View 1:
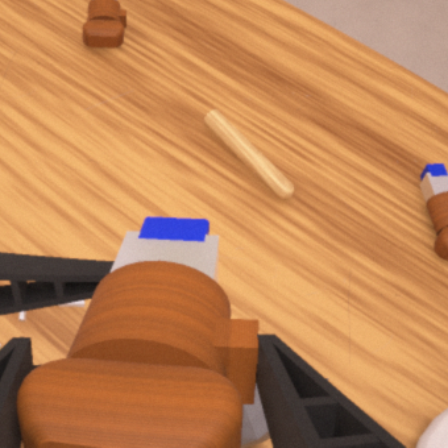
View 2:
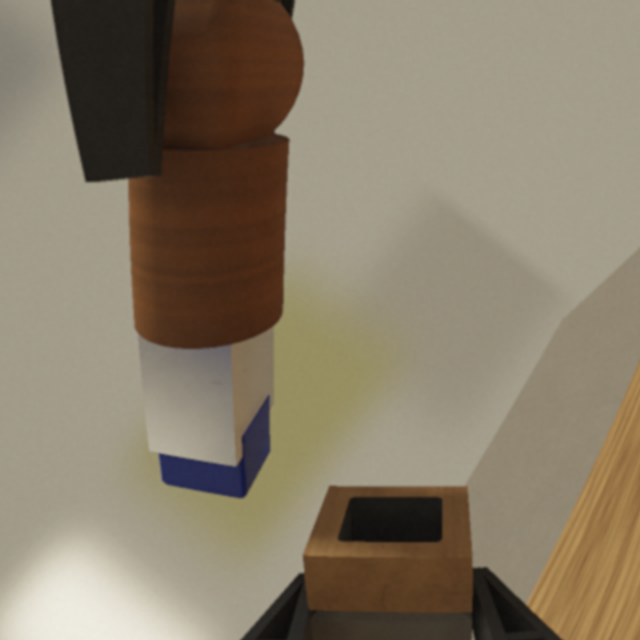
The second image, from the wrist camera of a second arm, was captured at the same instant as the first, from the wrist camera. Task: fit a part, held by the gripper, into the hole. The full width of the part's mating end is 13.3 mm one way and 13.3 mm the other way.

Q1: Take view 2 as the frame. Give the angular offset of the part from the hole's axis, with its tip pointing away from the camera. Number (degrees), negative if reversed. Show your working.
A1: If it were straight, the part would be seen about 68° from end-on
It's seen about 56° from end-on
Its tail end leans 68 - 56 = 12° nearer to the camera, so its tip points further from the camera
Answer: +12
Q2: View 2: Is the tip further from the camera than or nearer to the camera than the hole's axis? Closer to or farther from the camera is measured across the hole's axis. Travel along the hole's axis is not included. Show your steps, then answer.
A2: View 2: tip at [217, 468], hole at [392, 518]
View 1: tip at [177, 245], hole at [152, 349]
Let g be the gap along the axis, d the offset away from view 2's camera, and s the offset to the right in view 2
s ≈ -24.4 mm
In view 2 it looks 7.8 mm out along the axis: 0.89 g + 0.46 d + 0.07 s = 7.8
In view 1 it looks 6.1 mm across the axis (right is positive): 0.96 d + 0.26 s = 6.1
Solving: g = 4.0 mm, d = 13.0 mm
Answer: Further
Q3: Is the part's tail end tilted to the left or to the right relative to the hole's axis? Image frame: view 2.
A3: Right
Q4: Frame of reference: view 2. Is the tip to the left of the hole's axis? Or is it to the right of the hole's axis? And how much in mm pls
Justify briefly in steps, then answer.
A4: Tip at [217, 468], hole at [392, 518]
Gap along the axis ≈ 4.1 mm
Pushed straight in, it lands at [221, 493]
Its miss has a component of 168.8 px to the left
Scale that way ≈ 6.93 px/mm
Offset = 168.8 / 6.93 = 24.4 mm
Answer: 24.4 mm left
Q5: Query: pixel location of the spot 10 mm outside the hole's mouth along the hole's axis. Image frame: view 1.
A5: [153, 371]
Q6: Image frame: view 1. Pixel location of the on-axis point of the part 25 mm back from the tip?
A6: [161, 309]
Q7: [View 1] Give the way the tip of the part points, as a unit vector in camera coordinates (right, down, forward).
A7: [0.11, -0.28, 0.95]
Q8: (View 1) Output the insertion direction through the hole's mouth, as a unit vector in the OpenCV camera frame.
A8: [-0.06, -0.16, 0.99]
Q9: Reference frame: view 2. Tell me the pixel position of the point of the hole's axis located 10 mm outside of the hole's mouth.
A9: [390, 451]
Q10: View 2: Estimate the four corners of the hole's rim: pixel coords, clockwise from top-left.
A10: [350, 496], [442, 496], [442, 542], [336, 541]
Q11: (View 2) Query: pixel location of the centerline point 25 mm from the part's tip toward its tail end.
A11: [209, 311]
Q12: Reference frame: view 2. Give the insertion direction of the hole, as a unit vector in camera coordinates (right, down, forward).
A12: [0.01, 0.98, 0.22]
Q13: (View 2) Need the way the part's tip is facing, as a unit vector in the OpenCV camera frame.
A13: [-0.10, 0.92, 0.38]
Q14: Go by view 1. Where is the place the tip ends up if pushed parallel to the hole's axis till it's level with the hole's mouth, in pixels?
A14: [176, 238]
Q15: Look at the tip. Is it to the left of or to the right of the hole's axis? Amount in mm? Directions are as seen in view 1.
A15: 7.4 mm right
